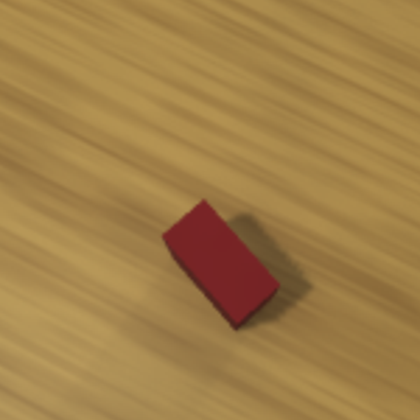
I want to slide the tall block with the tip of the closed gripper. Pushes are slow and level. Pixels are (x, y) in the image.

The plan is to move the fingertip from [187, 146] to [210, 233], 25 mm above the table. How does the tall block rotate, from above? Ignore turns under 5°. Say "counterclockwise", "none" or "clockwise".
none
